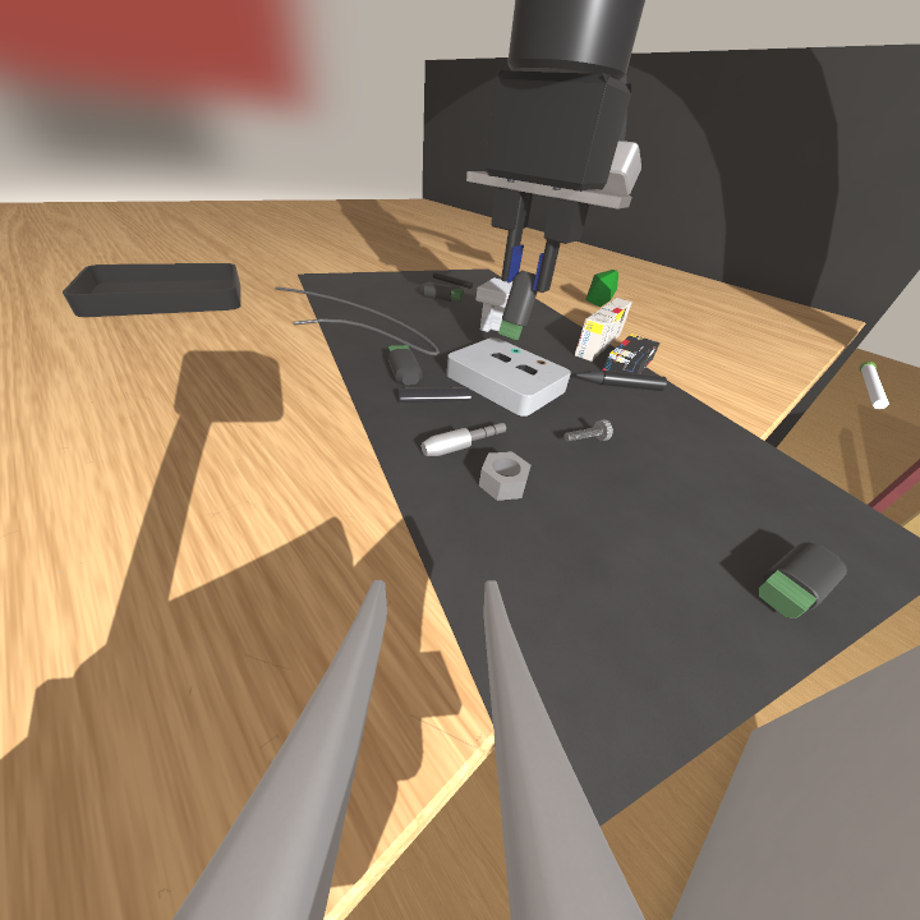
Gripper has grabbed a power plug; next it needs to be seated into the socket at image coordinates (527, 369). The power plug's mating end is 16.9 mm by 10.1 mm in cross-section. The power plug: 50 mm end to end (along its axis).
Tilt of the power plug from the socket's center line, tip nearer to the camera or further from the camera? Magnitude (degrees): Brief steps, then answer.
If it were straight, the power plug would be seen about 68° from end-on
It's seen about 83° from end-on
Its top leans 83 - 68 = 15° further from the camera, so its tip points nearer to the camera
So: Nearer, 15 degrees

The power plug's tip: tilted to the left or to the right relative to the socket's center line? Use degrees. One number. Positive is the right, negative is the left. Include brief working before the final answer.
Tip at (509, 336)
30 mm back along its center line: (521, 299)
If it were straight, that would be at (515, 299)
The difference has a component of 5.0 px to the right
At about 1.27 px/mm, that's 5.0 / 1.27 = 3.9 mm
Its top leans asin(3.9 / 30) = 7° that way, so its tip points to the left
So: -7

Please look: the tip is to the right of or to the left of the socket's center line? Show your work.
Tip at (509, 336), socket at (527, 369)
Gap along the axis ≈ 12.0 mm
Pushed straight in, it lands at (506, 350)
Its miss has a component of 24.3 px to the left
Scale that way ≈ 1.22 px/mm
Offset = 24.3 / 1.22 = 19.9 mm
So: Left

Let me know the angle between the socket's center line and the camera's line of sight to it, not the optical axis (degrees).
64 degrees

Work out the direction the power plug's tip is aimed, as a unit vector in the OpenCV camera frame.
[-0.26, 0.86, 0.44]

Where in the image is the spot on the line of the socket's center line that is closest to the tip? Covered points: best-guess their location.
(530, 355)
